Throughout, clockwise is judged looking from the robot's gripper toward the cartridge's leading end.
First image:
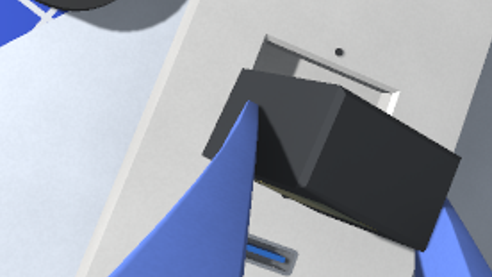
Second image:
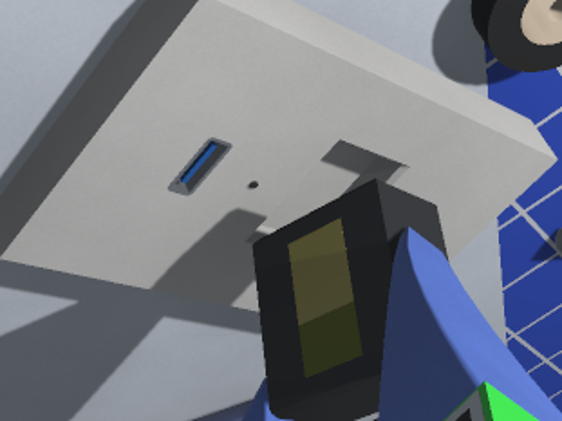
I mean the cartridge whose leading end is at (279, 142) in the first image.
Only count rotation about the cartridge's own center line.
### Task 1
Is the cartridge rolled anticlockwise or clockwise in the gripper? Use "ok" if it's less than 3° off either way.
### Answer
ok
